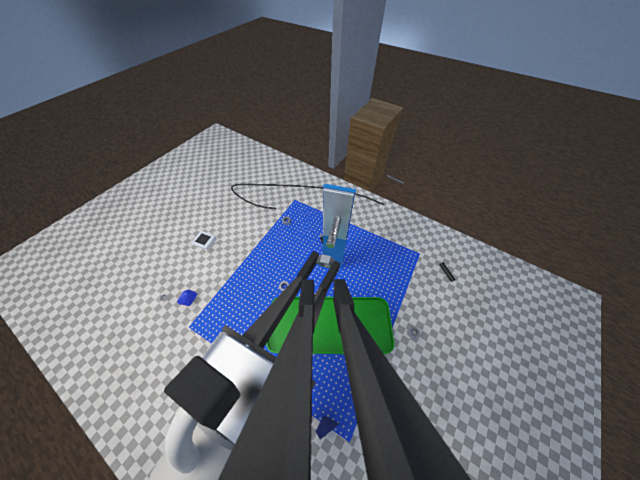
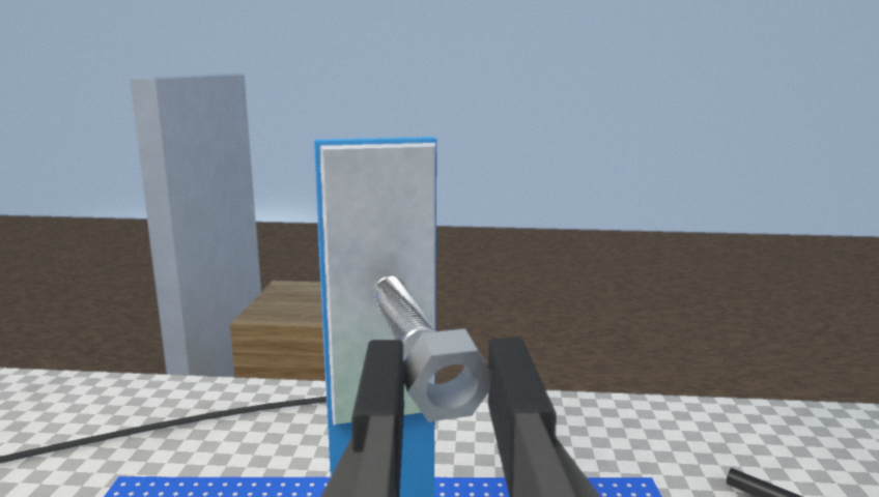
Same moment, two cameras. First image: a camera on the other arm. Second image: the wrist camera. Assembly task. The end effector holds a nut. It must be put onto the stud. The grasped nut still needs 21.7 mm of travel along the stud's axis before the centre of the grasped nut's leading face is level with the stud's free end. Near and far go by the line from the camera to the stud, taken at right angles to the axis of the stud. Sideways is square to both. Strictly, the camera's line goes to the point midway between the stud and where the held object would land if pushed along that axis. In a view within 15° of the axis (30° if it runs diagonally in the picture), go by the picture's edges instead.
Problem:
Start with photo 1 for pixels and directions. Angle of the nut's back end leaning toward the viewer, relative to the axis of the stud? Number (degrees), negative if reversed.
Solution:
-8

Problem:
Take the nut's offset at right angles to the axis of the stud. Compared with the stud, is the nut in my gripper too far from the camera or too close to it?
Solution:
It's too close to the camera.

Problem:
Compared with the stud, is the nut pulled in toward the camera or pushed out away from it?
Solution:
Pulled in
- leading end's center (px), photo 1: (326, 257)
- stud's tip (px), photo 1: (330, 246)
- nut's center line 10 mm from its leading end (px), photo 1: (324, 265)
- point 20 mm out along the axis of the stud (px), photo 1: (326, 258)
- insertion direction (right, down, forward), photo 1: [0.25, -0.84, 0.49]
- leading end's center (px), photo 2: (441, 363)
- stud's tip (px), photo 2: (421, 347)
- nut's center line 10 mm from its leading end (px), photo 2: (452, 386)
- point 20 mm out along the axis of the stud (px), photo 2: (439, 379)
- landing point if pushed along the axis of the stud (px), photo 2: (421, 329)
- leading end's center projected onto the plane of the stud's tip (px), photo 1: (330, 243)

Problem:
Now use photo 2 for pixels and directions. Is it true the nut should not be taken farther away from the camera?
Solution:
No

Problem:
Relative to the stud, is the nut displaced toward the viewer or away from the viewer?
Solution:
Toward the viewer
